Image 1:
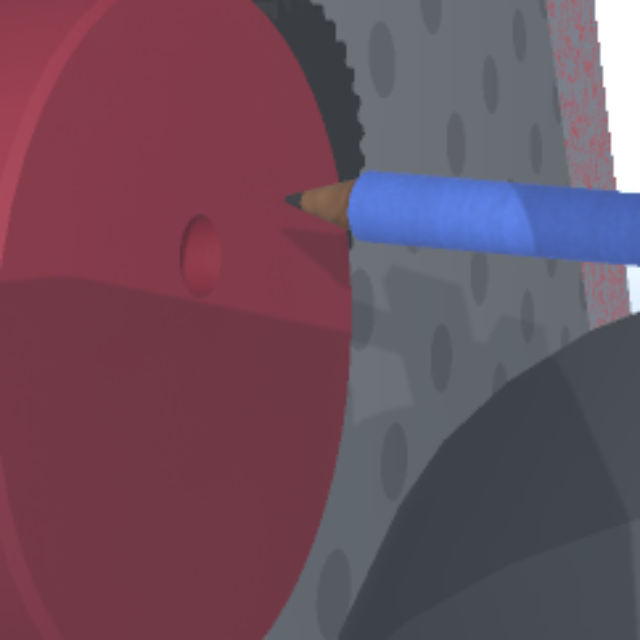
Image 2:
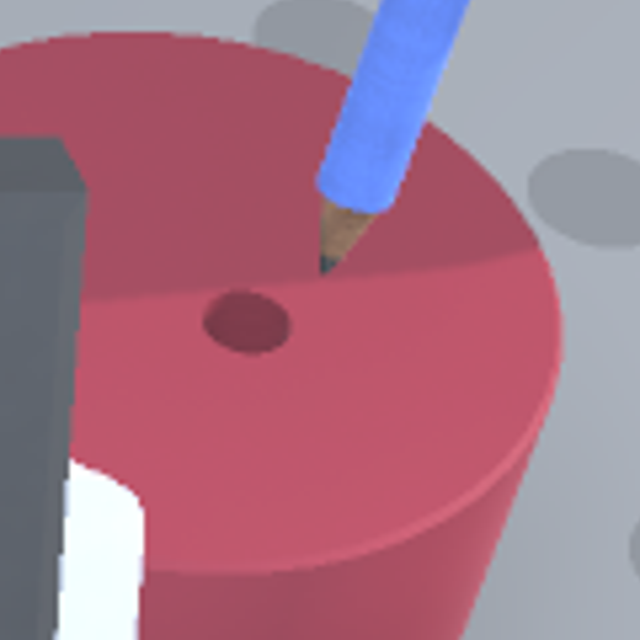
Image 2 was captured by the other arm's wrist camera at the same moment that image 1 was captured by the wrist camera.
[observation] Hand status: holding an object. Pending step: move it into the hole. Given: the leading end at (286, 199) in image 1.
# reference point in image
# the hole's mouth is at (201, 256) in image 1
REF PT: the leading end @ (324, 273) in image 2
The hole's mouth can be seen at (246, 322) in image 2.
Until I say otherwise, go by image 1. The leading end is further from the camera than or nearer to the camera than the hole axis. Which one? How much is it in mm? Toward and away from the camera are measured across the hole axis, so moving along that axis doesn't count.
nearer, 3 mm

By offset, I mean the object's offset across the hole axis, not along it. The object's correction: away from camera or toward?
Away from the camera.

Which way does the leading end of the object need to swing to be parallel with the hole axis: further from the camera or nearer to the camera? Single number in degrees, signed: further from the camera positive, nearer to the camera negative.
-10

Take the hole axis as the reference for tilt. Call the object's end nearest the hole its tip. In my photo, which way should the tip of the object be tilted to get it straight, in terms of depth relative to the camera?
Toward the camera

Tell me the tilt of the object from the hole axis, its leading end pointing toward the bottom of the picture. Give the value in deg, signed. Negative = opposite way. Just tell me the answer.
-6

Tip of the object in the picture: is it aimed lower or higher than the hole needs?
higher
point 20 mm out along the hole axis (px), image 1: (387, 250)
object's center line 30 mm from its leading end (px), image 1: (553, 222)
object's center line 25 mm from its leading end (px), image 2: (410, 40)
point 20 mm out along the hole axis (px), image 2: (286, 166)
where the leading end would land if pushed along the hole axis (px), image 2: (301, 354)
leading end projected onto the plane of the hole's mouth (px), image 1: (184, 202)

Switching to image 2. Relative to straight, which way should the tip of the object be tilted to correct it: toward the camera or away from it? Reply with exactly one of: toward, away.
away

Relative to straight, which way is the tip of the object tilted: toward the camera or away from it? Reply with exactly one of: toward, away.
toward
